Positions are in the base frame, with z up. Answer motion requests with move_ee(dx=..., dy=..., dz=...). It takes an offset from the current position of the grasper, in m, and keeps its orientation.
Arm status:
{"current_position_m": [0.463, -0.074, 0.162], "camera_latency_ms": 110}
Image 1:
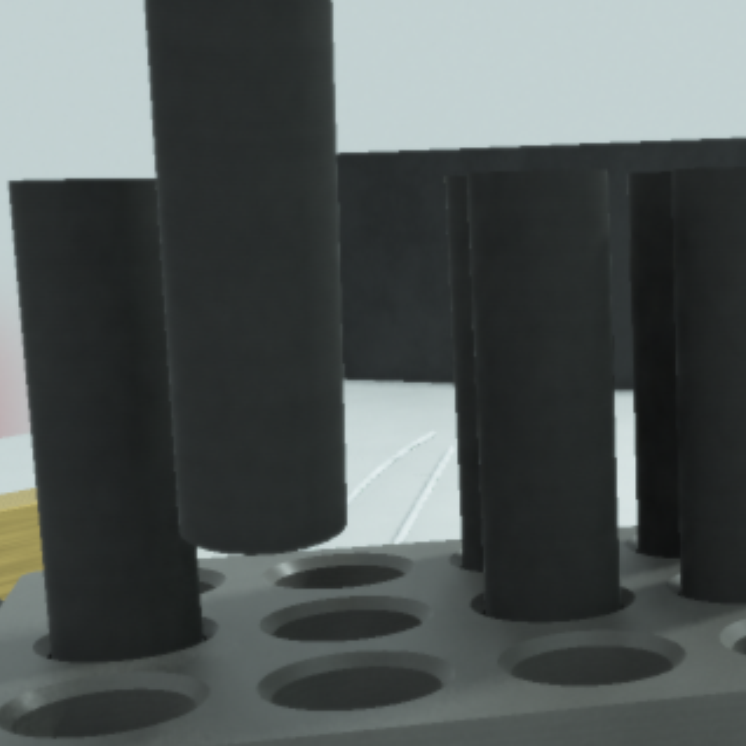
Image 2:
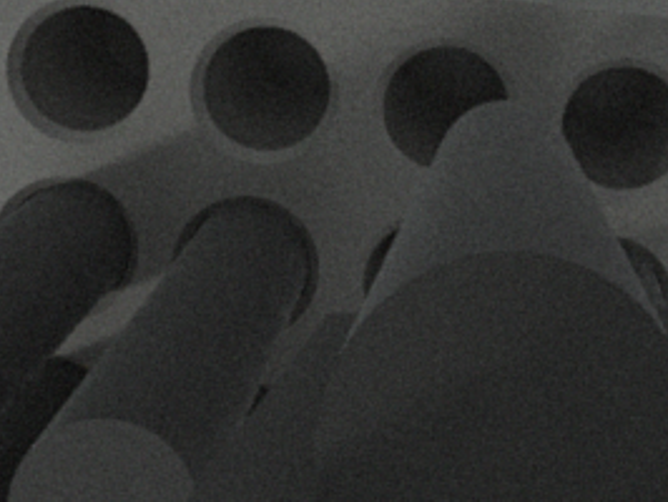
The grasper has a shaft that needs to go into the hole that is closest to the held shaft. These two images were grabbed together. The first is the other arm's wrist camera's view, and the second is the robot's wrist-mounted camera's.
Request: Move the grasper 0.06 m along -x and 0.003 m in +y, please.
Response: move_ee(dx=-0.060, dy=0.003, dz=0.000)

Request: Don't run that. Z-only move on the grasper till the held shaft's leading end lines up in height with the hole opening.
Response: move_ee(dx=0.000, dy=0.000, dz=-0.023)
